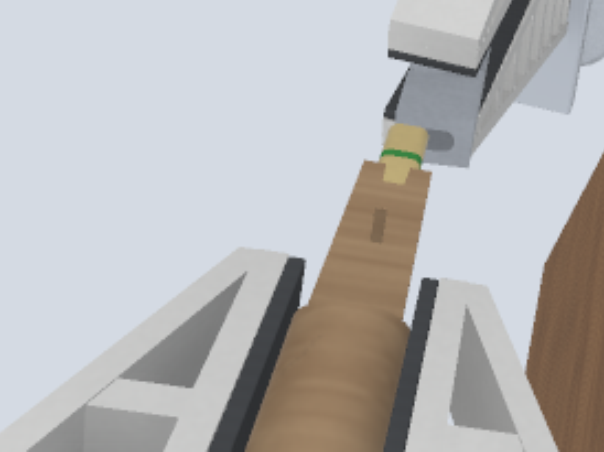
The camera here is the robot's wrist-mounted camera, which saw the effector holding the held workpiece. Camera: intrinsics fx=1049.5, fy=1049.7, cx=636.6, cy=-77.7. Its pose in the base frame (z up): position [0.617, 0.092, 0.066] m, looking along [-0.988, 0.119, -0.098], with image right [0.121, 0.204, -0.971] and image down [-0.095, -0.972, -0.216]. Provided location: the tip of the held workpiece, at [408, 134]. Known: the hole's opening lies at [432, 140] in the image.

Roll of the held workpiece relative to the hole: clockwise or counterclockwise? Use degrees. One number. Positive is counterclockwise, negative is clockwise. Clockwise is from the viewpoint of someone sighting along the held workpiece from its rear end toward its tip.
-3
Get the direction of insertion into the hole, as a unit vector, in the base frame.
[-0.84, 0.54, 0.03]
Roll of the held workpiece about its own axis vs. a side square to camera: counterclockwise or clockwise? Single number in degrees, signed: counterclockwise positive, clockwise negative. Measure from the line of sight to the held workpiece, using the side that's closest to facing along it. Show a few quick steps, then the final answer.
Across its tip, its midline runs from [388, 130] to [428, 137]
Square to the camera, that would run from [388, 129] to [428, 139]
So it's rolled about 5° counterclockwise
Final answer: 5
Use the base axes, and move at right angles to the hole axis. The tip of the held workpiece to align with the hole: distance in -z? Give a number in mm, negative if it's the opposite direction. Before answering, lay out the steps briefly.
Move right ≈ 2.6 mm, along [-0.05, -0.02, -1.00]
Move away from the camera ≈ 2.4 mm, along [-0.54, -0.84, 0.05]
z: 2.6 × -1.0 + 2.4 × 0.05 = -2.5 mm
Final answer: 2.5
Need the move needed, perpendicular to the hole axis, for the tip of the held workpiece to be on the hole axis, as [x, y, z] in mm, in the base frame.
[-1.5, -2.1, -2.4]
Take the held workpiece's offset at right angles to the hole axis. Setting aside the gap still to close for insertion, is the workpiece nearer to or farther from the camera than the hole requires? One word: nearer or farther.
nearer
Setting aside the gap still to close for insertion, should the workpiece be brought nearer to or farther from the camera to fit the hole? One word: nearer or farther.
farther
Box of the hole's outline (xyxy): [411, 128, 454, 151]
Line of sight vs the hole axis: 40°
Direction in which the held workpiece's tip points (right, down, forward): [-0.01, -0.45, 0.89]
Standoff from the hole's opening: 2.8 mm
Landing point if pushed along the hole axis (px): [413, 116]
